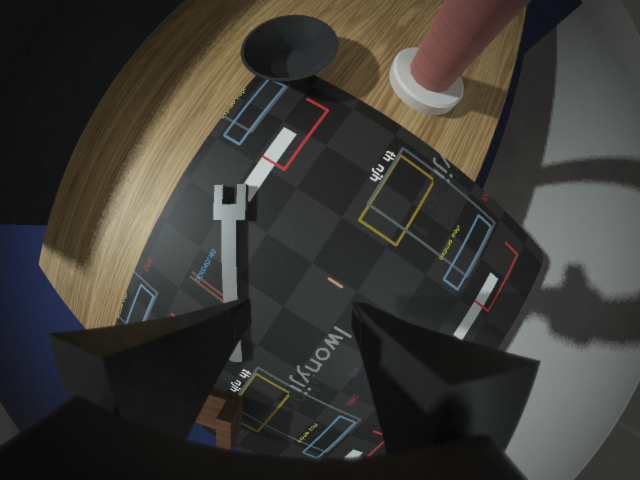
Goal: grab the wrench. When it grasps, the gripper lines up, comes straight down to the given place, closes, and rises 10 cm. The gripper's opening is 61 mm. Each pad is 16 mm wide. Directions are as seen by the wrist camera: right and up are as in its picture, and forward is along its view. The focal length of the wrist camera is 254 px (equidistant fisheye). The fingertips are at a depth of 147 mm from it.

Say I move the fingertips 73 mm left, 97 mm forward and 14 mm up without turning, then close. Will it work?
Yes
